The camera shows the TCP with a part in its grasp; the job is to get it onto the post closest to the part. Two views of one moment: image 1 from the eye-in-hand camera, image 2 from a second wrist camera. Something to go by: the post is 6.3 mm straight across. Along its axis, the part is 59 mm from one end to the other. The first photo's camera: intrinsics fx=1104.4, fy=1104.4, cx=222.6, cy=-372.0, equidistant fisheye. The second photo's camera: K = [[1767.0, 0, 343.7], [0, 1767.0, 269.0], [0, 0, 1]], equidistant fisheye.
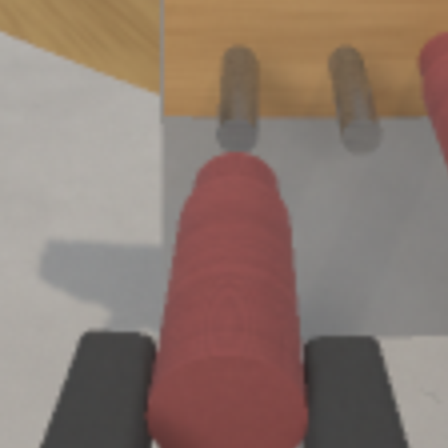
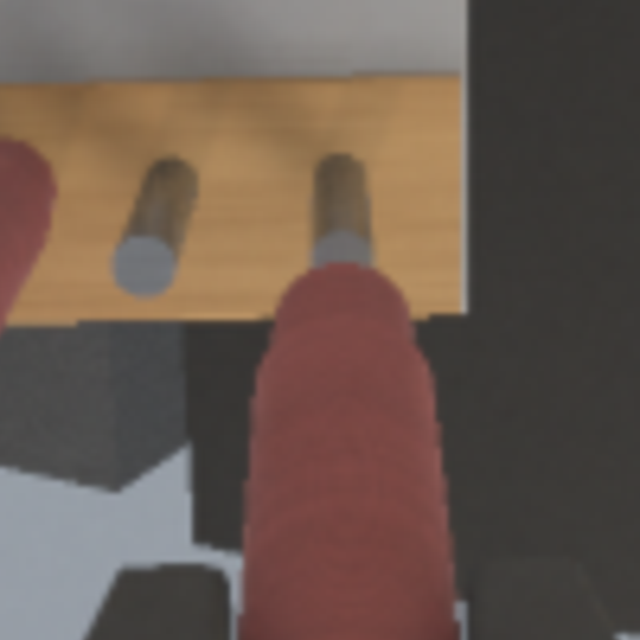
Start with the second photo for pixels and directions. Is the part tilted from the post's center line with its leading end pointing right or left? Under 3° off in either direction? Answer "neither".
neither
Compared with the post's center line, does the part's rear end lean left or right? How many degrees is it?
0°
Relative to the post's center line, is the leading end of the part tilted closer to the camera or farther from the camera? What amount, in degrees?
7° closer
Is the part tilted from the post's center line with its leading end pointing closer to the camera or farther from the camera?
Closer
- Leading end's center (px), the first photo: (236, 189)
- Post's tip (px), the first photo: (237, 136)
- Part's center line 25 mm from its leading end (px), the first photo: (233, 264)
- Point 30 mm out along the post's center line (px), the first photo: (233, 234)
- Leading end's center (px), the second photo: (342, 323)
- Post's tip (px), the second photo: (342, 263)
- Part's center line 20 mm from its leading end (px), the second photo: (344, 439)
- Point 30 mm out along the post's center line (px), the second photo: (344, 374)
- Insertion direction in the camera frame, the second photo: [-0.01, -0.30, 0.95]
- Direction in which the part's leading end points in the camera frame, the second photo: [-0.01, -0.41, 0.91]
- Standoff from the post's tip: 17.5 mm
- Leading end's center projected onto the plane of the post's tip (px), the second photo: (341, 263)
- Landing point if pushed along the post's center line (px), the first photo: (237, 136)
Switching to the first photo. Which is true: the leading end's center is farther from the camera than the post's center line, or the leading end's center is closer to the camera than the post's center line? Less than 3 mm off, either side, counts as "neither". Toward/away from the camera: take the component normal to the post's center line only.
neither
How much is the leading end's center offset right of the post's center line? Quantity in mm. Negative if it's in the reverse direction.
0.1
